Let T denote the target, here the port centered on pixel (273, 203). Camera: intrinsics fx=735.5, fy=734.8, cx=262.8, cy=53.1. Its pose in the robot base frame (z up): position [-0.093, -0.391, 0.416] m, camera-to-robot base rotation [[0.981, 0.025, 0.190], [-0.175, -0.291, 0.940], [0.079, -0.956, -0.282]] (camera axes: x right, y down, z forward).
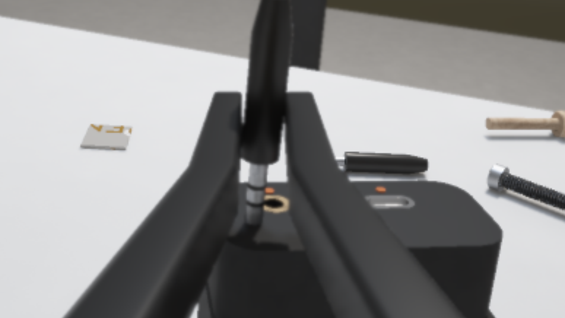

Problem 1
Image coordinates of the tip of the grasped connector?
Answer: (253, 222)
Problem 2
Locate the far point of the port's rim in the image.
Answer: (273, 198)
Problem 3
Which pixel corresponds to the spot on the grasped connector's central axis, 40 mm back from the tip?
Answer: (273, 21)
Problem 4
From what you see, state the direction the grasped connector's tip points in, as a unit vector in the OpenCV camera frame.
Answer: [-0.09, 0.95, 0.31]
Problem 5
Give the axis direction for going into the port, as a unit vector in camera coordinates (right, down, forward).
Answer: [-0.08, 0.96, 0.28]
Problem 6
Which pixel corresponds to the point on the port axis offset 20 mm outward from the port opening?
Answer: (281, 111)
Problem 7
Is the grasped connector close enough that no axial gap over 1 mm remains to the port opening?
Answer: Yes
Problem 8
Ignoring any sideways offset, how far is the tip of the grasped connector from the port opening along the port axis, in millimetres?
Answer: 0.2 mm
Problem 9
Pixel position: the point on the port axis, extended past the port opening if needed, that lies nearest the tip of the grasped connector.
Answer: (273, 202)
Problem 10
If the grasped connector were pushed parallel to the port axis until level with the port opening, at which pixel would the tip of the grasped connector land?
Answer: (253, 223)
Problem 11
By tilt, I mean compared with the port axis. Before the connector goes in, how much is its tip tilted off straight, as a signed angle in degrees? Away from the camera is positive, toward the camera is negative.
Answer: +2°
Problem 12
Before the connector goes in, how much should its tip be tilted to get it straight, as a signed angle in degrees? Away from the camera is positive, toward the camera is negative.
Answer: -2°
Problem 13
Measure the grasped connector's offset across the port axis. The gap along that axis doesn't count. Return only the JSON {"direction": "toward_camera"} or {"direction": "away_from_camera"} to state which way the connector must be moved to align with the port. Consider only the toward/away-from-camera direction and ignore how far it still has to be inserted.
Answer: {"direction": "away_from_camera"}
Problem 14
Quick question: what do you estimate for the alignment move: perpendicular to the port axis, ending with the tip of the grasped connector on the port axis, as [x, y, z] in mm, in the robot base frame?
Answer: [5.4, 7.7, 0.0]
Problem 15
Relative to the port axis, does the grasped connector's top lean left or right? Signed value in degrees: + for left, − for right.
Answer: -1
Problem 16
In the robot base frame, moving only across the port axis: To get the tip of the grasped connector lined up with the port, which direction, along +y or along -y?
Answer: +y
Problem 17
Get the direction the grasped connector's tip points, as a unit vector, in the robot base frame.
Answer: [-0.01, 0.04, -1.00]
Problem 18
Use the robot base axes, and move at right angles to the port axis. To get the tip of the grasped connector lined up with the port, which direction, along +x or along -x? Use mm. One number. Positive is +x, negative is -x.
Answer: +5.4
